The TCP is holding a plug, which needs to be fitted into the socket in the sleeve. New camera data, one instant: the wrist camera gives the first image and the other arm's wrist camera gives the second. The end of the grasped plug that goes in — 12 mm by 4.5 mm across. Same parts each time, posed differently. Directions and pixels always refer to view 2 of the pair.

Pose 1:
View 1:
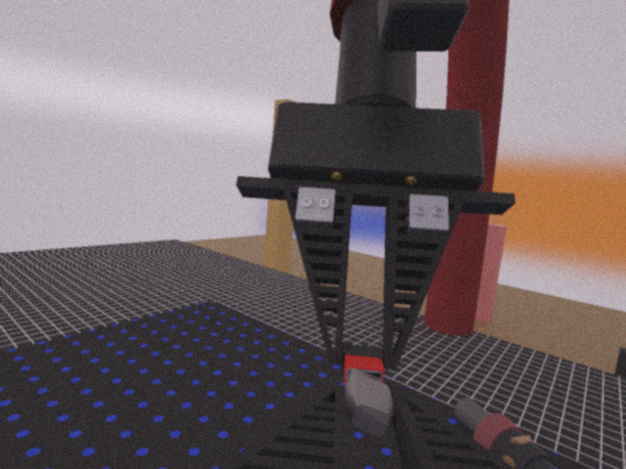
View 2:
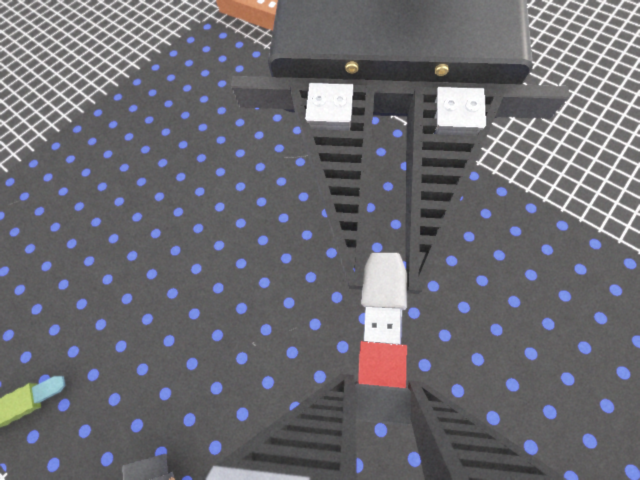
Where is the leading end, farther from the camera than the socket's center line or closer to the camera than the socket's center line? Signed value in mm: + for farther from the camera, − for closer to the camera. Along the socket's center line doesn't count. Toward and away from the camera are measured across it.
0.0
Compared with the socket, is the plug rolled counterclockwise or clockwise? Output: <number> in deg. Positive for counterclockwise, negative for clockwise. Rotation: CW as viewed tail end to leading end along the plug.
-15
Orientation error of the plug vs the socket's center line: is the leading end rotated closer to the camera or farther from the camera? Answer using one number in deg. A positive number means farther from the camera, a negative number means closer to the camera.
0
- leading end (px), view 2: (382, 343)

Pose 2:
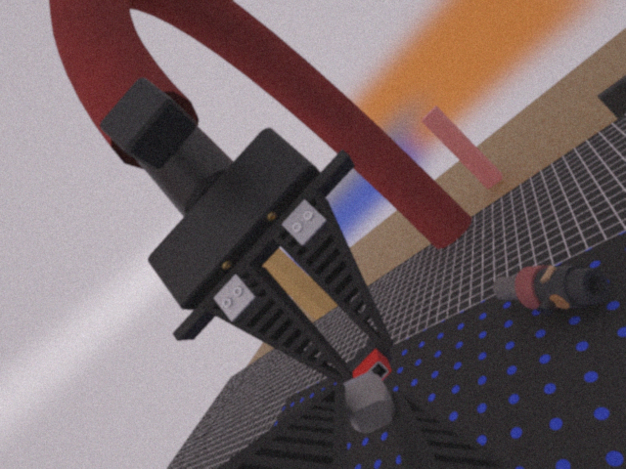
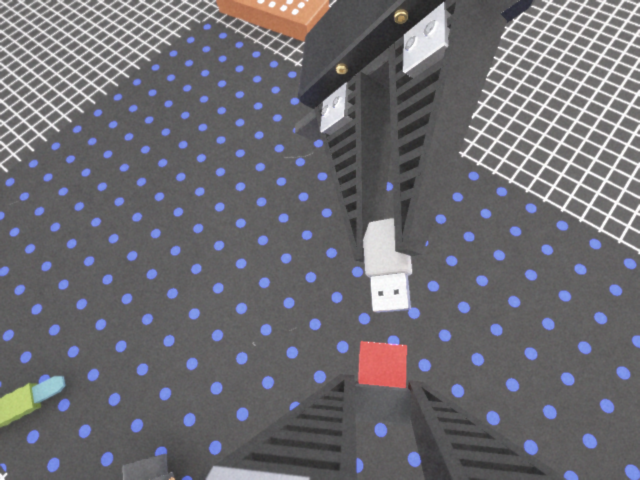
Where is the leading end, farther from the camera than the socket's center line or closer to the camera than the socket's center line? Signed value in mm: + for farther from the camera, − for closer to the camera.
-5.7
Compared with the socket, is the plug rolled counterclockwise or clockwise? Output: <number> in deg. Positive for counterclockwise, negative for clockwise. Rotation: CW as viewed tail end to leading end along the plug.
-23
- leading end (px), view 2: (391, 310)

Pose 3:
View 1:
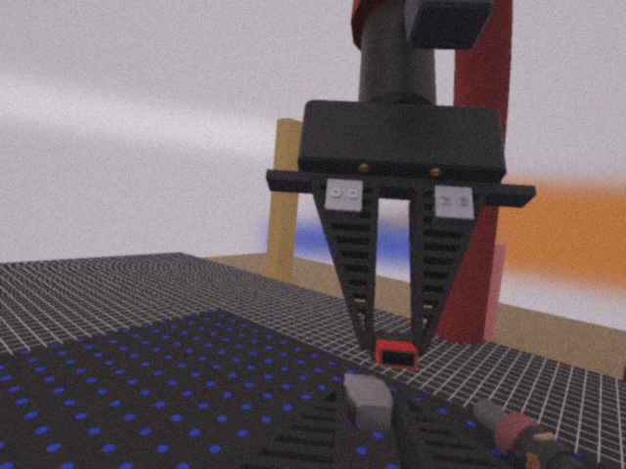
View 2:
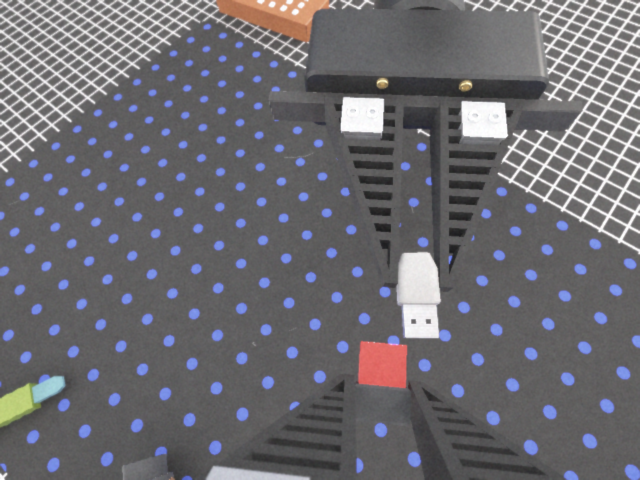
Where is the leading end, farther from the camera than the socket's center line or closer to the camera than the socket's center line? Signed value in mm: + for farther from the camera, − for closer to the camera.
10.6
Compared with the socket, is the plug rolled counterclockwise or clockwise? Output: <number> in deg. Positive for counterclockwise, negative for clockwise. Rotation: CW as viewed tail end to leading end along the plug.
0
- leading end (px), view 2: (420, 338)
